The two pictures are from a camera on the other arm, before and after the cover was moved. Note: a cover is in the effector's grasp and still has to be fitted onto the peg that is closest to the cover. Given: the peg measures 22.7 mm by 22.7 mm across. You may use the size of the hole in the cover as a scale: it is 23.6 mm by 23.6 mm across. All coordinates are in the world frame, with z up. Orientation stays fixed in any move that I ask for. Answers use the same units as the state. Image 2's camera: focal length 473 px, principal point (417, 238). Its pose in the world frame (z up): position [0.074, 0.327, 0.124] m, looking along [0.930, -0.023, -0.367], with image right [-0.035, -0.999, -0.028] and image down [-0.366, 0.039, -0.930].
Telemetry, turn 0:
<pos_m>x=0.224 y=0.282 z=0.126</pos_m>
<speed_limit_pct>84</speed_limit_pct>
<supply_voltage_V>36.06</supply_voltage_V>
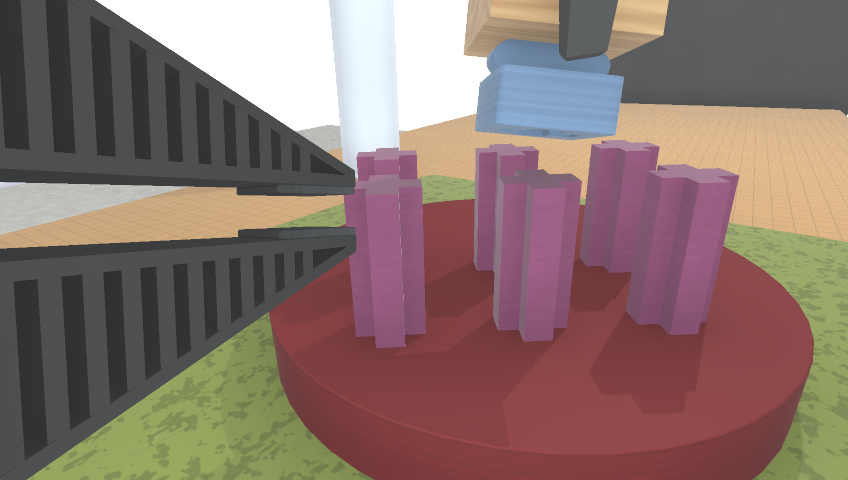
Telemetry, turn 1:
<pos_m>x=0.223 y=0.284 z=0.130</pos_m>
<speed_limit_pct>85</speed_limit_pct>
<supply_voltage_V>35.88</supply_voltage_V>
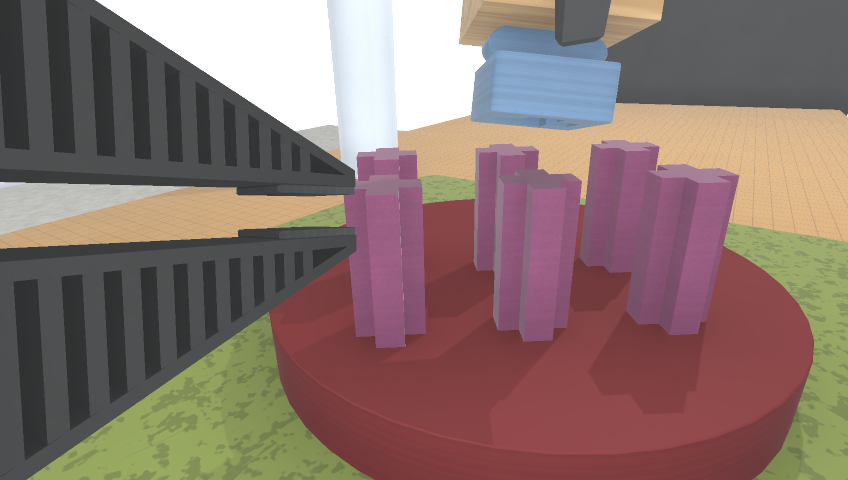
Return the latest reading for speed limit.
85%
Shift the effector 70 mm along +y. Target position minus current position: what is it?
x=0.000 y=0.070 z=0.000
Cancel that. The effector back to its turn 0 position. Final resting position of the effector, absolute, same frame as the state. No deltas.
x=0.224 y=0.282 z=0.126
